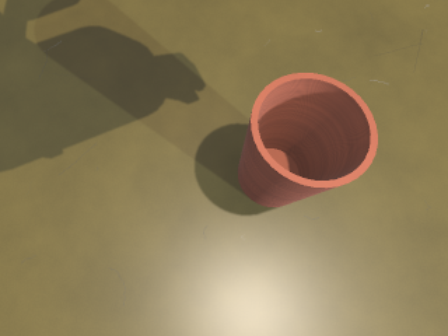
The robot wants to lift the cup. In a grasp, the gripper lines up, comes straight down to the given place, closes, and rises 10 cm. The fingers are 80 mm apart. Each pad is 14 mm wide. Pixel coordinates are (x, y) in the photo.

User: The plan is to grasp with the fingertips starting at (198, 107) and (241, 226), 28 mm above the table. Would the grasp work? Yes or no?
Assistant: No
